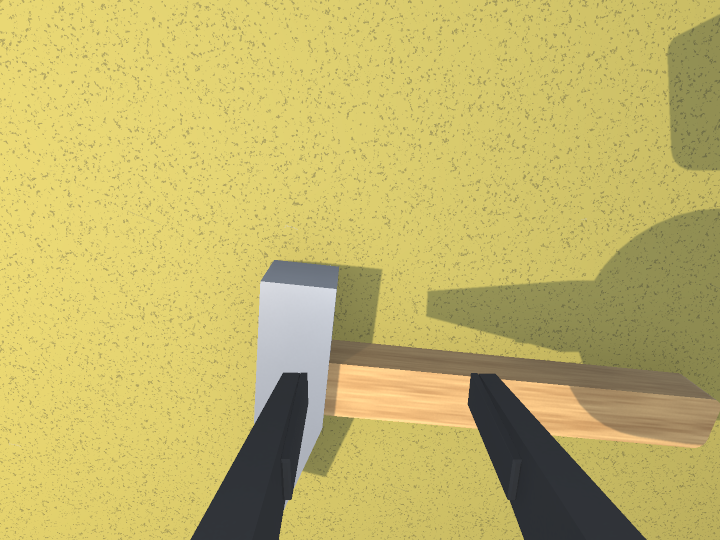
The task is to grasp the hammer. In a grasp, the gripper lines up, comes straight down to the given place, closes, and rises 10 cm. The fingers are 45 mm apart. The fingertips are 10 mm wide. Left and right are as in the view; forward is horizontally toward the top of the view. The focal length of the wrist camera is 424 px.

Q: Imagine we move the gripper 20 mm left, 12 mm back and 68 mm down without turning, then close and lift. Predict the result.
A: A finger hits the hammer on the way in.

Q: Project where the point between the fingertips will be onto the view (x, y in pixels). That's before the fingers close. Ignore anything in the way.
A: (330, 323)

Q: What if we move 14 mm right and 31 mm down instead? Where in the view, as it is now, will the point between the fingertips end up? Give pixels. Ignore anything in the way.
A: (421, 336)

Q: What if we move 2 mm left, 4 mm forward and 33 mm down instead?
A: (375, 325)

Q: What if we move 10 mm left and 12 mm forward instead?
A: (354, 349)

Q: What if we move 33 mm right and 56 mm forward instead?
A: (530, 185)

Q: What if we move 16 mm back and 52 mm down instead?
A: (378, 349)
